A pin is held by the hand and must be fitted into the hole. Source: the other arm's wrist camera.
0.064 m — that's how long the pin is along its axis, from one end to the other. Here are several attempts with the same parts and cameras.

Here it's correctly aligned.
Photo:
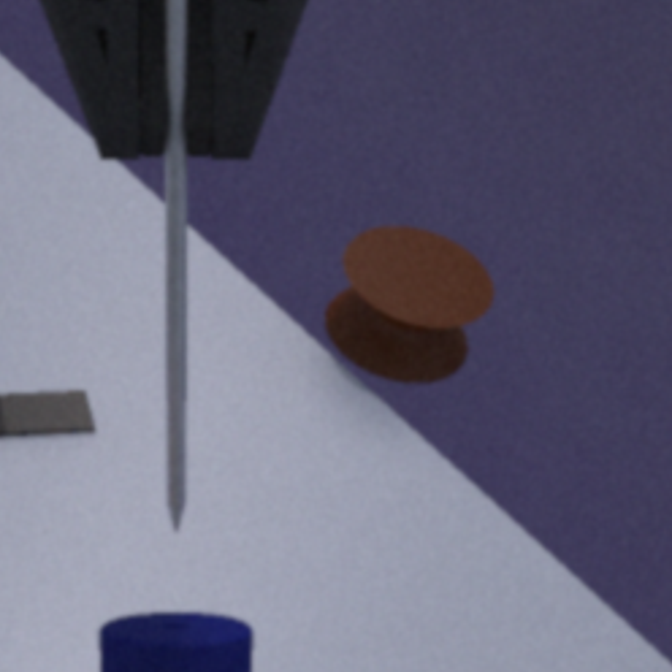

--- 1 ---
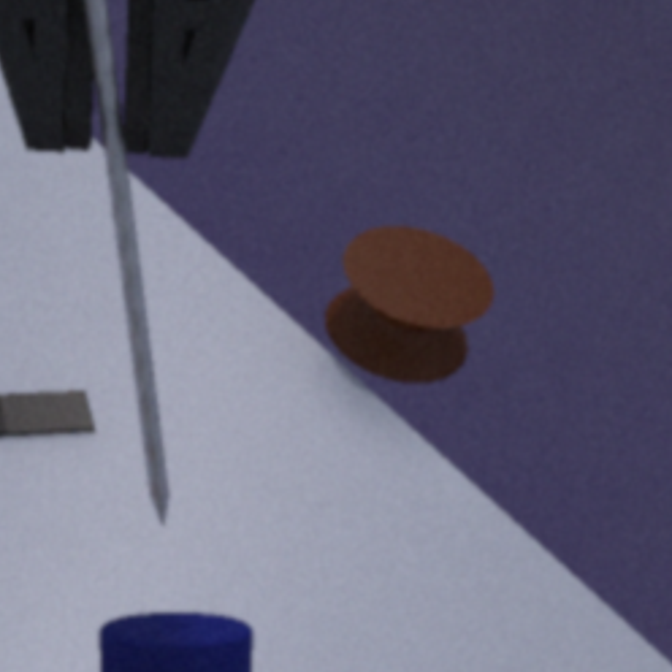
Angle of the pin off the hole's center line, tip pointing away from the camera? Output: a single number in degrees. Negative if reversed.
0
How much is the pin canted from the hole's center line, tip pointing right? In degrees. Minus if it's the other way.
+7
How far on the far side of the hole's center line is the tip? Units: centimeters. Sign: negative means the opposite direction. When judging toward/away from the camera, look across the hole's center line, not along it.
0.0
